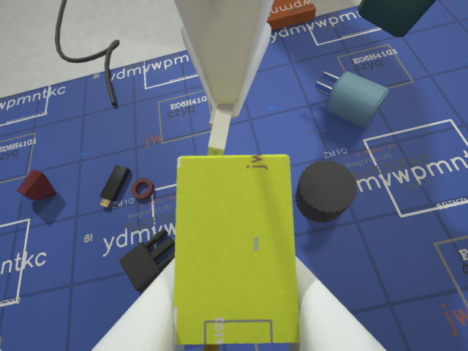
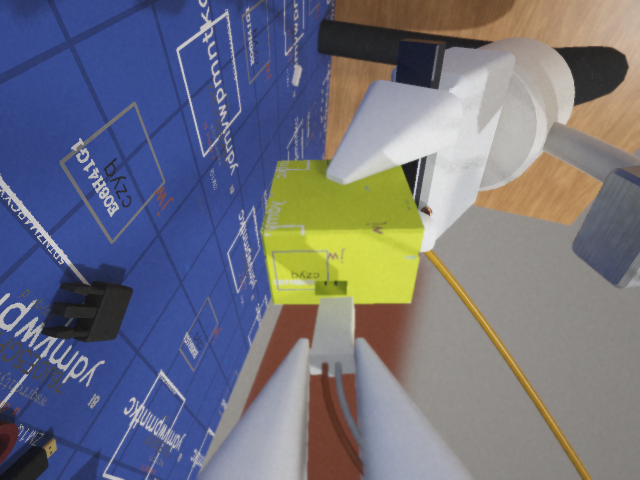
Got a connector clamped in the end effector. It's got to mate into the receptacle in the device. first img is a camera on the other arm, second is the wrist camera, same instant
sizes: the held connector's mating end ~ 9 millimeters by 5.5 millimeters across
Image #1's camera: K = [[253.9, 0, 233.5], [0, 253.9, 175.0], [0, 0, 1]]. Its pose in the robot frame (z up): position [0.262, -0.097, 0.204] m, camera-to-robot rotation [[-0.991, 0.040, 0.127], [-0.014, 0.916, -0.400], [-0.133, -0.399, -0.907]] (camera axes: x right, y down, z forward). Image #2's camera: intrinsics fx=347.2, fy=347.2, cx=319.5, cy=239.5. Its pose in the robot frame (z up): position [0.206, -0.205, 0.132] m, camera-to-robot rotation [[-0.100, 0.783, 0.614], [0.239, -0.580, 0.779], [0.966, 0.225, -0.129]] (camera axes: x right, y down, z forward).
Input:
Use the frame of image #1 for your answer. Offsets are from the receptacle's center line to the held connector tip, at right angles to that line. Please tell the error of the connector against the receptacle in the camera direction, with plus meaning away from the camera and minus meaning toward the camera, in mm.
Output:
-2 mm

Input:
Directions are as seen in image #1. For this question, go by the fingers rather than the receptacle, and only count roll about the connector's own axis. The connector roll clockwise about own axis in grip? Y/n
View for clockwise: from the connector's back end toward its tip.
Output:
no

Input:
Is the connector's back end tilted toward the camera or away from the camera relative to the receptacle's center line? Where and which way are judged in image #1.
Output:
away

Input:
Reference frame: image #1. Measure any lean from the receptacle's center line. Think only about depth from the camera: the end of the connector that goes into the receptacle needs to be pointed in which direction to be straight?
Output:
Away from the camera

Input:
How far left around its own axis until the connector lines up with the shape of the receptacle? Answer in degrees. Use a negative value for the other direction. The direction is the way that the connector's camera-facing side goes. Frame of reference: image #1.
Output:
7
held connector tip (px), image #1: [215, 153]
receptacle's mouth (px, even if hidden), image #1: [214, 173]
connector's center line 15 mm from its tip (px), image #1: [223, 114]
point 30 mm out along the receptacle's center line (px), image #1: [214, 93]
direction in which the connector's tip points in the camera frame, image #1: [-0.17, 0.95, -0.27]
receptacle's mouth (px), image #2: [330, 288]
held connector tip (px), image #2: [337, 304]
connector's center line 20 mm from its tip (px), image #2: [332, 359]
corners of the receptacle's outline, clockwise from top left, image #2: [314, 281], [347, 280], [347, 295], [314, 295]
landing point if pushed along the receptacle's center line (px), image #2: [337, 287]
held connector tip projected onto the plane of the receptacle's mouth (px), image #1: [215, 172]

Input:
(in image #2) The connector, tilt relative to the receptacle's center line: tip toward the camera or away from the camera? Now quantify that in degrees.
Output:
away, 11°

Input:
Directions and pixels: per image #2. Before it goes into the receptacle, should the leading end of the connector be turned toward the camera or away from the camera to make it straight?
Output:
toward
